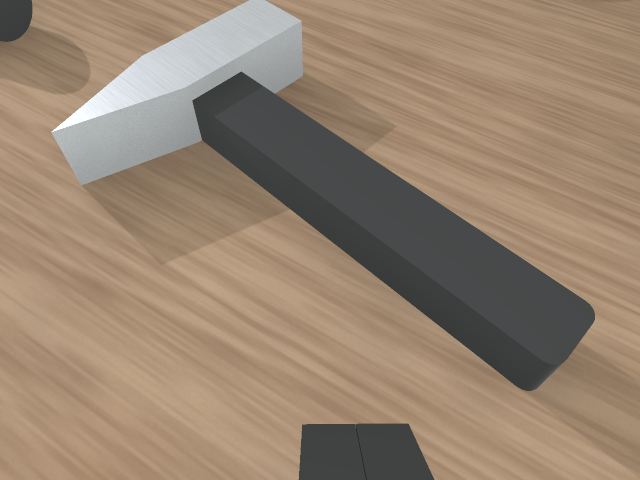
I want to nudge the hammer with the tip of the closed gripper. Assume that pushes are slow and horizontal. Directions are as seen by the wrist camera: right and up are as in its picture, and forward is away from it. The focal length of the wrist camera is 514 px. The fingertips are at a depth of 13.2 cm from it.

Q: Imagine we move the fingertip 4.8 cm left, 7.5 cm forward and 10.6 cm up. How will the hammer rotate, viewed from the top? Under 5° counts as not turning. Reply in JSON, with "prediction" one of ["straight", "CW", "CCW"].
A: {"prediction": "CCW"}
